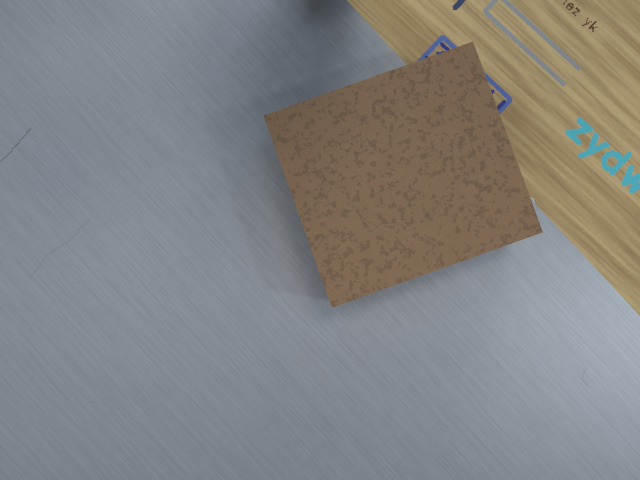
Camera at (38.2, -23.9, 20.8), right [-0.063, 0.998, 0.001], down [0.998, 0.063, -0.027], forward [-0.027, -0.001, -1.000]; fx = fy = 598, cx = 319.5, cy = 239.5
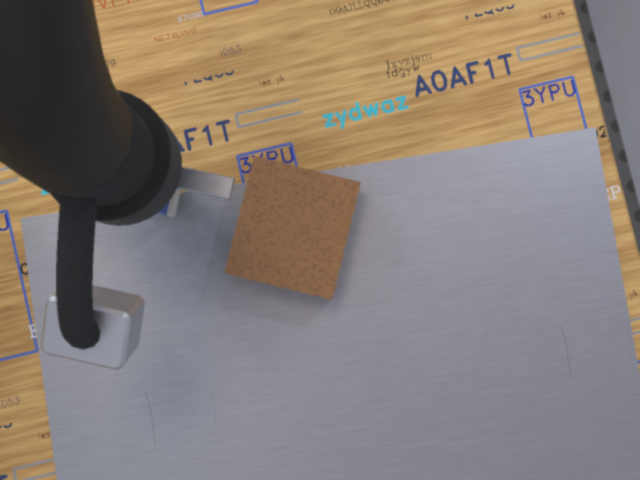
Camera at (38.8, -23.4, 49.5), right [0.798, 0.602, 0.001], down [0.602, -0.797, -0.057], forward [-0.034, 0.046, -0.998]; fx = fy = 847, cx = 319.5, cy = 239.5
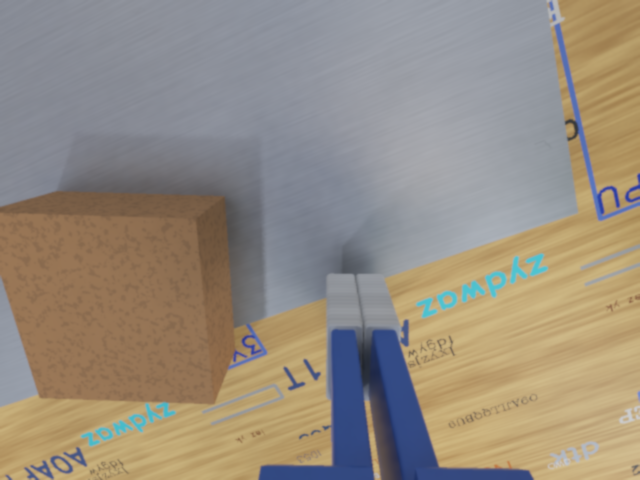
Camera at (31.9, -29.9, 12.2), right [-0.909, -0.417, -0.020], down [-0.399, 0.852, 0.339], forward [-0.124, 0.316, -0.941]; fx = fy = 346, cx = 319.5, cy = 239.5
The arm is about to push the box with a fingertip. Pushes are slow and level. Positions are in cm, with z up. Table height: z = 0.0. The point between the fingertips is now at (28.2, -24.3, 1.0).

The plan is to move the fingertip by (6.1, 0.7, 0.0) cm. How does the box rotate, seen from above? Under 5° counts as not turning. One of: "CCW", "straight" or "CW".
CCW
